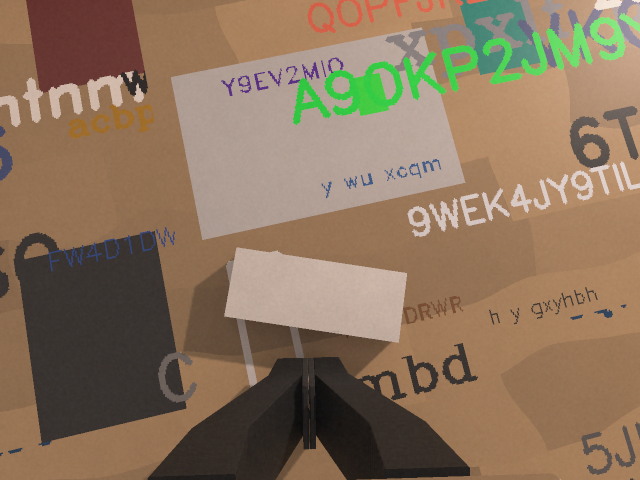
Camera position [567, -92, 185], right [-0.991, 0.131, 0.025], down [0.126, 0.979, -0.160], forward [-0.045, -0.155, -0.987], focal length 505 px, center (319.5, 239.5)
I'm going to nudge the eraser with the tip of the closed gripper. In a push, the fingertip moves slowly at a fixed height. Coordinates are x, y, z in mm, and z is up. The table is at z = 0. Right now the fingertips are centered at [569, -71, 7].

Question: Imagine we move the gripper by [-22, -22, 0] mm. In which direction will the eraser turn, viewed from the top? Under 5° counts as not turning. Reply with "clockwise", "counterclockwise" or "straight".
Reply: counterclockwise
